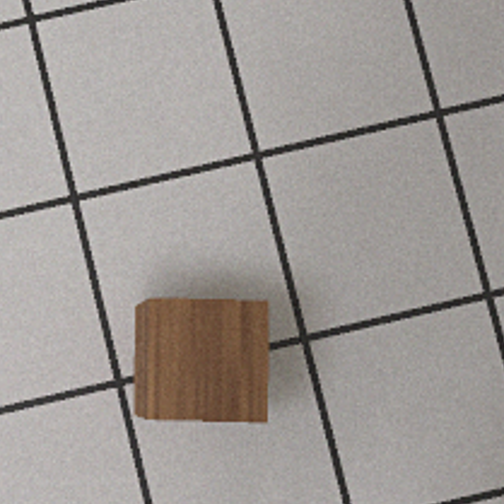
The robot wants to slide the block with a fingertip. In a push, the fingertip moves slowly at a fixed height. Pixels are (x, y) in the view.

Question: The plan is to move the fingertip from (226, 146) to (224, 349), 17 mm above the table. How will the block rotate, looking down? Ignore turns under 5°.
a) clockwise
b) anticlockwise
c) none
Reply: a
